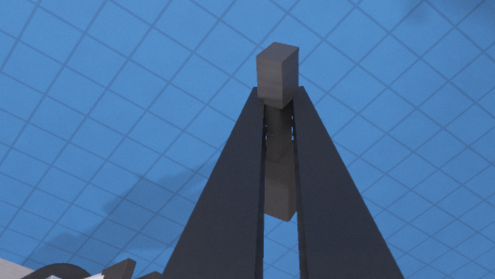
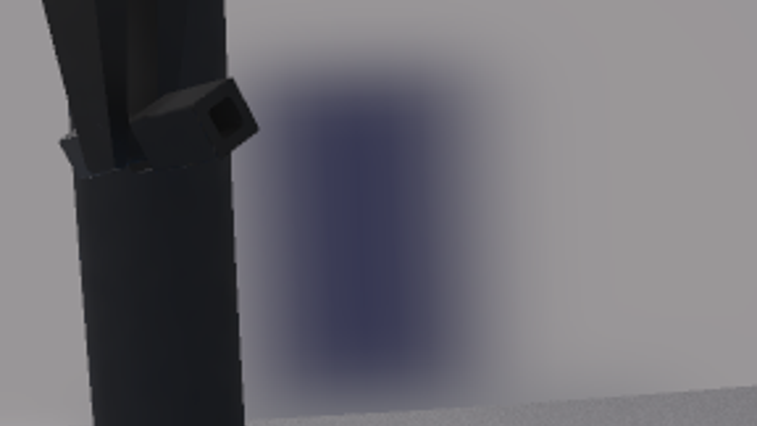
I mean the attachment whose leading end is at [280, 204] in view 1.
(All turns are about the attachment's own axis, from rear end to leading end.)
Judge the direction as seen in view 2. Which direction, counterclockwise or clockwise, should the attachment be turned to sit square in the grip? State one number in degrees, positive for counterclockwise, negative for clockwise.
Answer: -29
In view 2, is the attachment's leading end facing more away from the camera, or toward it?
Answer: Toward
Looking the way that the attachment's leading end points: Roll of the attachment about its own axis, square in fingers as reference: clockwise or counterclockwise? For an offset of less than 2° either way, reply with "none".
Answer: Clockwise
